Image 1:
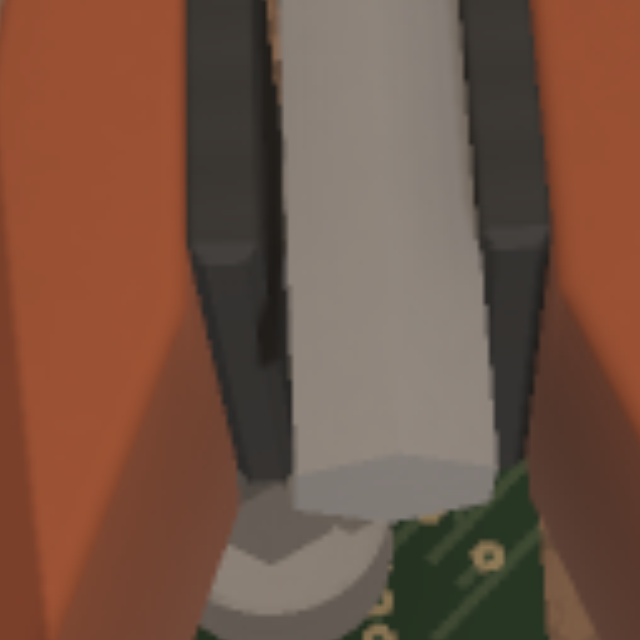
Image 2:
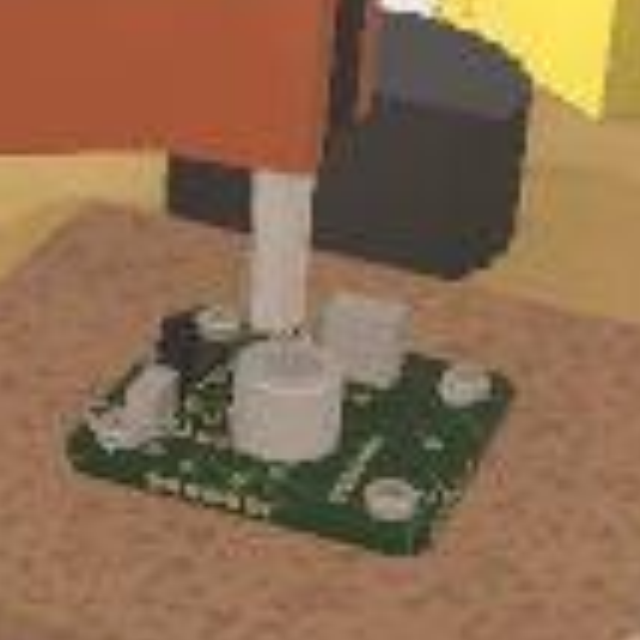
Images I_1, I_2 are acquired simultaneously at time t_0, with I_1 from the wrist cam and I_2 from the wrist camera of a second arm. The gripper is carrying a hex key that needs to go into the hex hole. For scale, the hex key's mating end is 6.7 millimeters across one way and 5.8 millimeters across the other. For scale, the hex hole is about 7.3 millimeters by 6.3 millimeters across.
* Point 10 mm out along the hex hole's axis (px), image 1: (257, 436)
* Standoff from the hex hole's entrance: 7.0 mm
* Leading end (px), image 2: (274, 321)
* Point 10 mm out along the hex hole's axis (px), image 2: (298, 283)
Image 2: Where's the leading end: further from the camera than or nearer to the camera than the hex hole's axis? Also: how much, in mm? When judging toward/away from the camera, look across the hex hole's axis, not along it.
Nearer, 3.7 mm
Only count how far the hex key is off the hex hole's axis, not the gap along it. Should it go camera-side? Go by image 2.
No.
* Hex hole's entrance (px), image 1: (270, 500)
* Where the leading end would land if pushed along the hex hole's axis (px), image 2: (269, 377)
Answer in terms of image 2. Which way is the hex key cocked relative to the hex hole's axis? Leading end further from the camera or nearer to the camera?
Further
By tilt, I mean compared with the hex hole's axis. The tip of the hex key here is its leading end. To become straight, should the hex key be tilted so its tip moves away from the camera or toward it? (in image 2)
It should be tilted so its tip moves toward the camera.
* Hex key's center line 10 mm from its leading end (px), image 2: (279, 240)
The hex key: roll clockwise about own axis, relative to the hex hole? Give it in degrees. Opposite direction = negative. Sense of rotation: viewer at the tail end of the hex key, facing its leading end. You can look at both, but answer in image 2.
-1
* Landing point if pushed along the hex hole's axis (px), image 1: (351, 515)
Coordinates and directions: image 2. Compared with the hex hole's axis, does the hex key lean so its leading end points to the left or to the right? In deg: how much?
Right, 1 degree
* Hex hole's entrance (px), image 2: (290, 362)
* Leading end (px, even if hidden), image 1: (347, 472)
